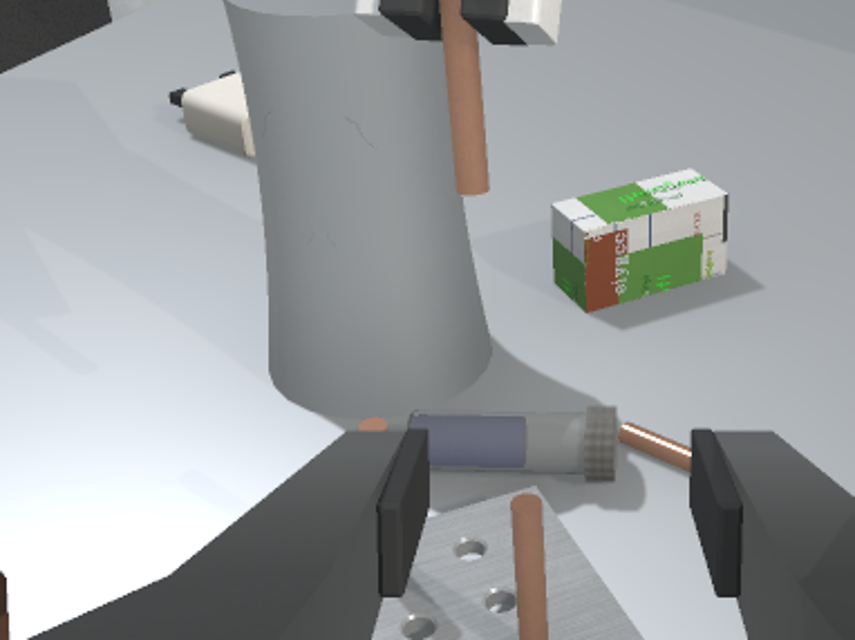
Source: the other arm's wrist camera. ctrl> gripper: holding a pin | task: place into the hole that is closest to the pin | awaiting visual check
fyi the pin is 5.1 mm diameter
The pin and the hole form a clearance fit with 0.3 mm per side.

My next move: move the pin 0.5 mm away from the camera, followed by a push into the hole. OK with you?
Not yet. That move goes the wrong way. Tilt the pin's tail end 5.4 deg towards the camera, pivoting on its lower end. Shift the pin 0.5 mm towards the camera. Then slide it straight in.
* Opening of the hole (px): (500, 599)
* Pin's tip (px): (472, 189)
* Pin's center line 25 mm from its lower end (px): (459, 26)
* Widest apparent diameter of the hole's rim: 31 px
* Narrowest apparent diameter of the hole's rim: 21 px
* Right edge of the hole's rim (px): (516, 598)
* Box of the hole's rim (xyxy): [485, 588, 516, 610]
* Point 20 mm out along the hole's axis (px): (494, 514)
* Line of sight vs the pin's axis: 70.3 deg
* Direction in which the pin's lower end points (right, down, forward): [0.05, 0.90, 0.44]
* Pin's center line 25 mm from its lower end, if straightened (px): (461, 30)
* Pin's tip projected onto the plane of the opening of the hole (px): (501, 597)
